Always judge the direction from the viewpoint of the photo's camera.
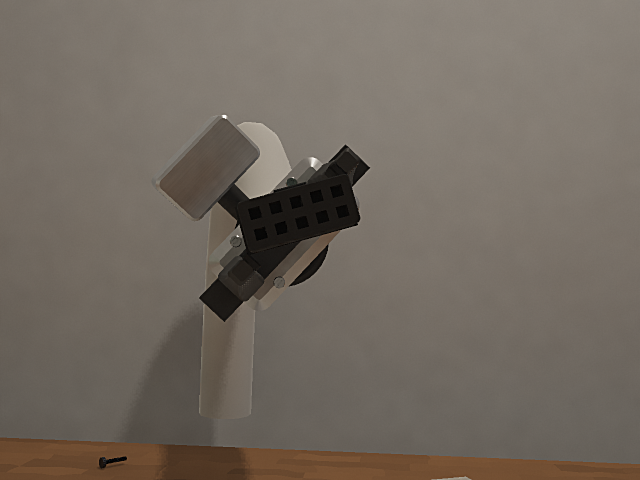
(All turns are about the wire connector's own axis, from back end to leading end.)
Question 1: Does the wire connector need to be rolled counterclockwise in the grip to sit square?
Yes
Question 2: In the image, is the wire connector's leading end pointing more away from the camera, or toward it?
Toward
